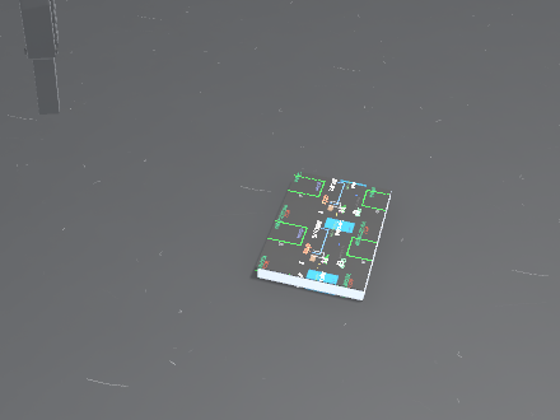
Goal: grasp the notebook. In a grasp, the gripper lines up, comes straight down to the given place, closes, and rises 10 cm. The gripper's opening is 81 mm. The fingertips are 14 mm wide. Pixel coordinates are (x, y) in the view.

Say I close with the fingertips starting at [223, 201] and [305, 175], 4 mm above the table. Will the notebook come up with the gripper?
No
